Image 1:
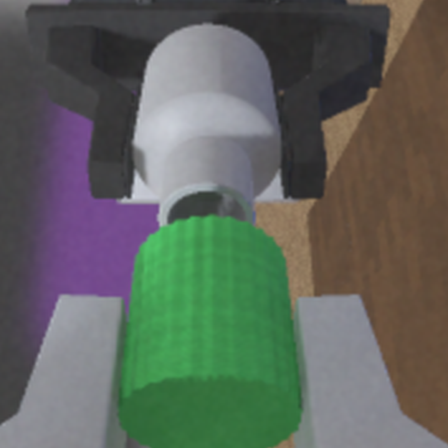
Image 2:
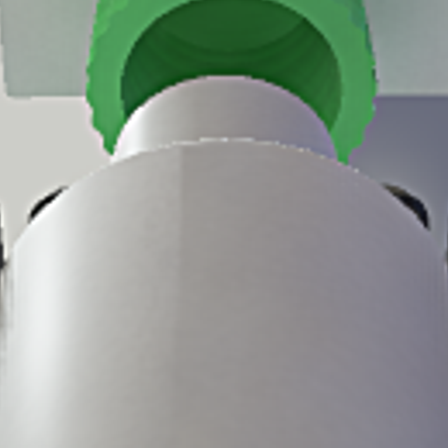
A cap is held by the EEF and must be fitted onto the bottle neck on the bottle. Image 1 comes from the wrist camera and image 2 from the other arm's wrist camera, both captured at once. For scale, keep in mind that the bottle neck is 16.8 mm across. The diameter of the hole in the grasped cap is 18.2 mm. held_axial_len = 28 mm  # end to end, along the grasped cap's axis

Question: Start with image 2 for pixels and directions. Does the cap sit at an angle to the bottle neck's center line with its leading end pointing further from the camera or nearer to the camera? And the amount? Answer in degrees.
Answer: 0°
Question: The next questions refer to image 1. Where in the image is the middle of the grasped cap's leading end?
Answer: (210, 270)
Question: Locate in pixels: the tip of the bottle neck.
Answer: (207, 221)
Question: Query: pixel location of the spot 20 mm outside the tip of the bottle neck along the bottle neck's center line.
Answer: (206, 310)
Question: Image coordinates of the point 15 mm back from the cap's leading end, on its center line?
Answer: (210, 346)
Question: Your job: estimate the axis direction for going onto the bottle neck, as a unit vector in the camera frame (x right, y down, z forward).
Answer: [0.00, -0.50, 0.87]
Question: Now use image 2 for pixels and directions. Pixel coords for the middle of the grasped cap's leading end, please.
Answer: (231, 92)
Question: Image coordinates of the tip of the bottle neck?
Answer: (224, 170)
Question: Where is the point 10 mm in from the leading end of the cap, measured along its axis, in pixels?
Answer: (230, 34)
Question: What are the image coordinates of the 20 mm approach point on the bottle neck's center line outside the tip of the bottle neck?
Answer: (224, 42)
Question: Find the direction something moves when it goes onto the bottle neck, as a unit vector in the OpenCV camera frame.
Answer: [0.01, 0.50, -0.87]
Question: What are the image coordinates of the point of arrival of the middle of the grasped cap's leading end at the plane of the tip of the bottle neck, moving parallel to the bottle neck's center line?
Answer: (232, 174)
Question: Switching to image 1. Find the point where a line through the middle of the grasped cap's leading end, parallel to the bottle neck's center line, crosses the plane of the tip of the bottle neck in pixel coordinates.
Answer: (210, 219)
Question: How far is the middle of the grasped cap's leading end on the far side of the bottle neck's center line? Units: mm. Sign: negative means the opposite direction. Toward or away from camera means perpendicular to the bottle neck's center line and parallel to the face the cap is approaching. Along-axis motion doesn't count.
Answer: -0.3
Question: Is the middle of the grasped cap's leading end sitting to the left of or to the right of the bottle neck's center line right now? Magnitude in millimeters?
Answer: Right, 0.6 mm
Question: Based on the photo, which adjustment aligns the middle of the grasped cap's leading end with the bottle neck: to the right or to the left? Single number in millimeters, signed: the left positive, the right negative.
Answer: 0.6
